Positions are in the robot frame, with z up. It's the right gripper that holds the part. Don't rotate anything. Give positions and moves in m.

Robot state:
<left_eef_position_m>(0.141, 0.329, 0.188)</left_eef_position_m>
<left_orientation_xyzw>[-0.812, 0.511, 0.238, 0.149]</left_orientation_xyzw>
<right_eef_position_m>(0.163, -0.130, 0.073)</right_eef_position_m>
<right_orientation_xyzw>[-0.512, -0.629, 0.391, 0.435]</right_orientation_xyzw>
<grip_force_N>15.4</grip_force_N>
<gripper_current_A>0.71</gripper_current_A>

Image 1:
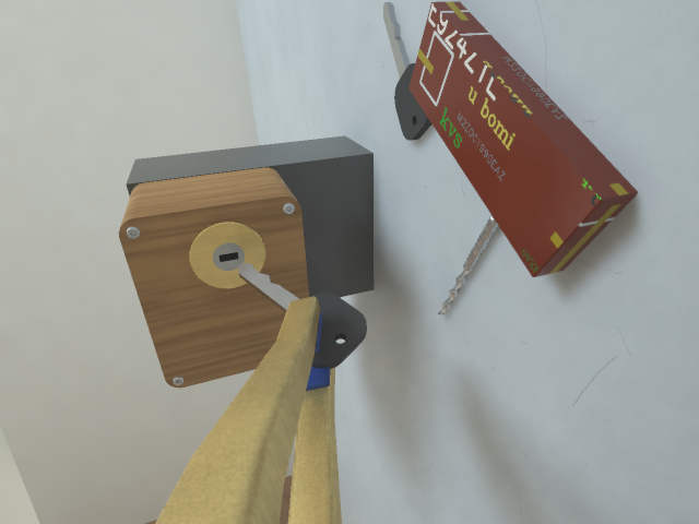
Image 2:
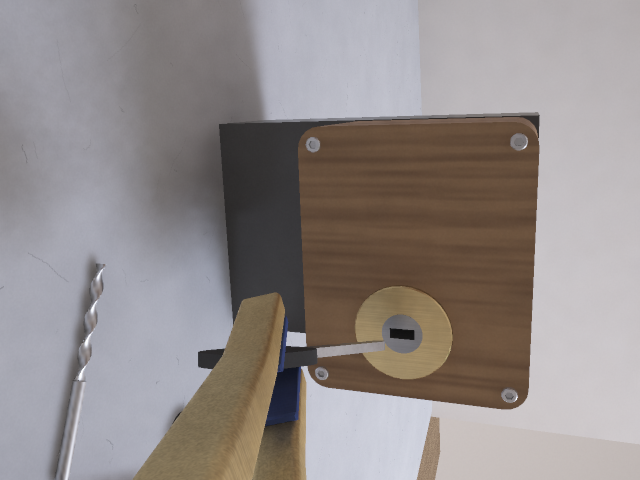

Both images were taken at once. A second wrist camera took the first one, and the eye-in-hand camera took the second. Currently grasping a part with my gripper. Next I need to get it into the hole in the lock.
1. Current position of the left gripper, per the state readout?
(0.141, 0.329, 0.188)
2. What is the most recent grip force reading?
15.4 N
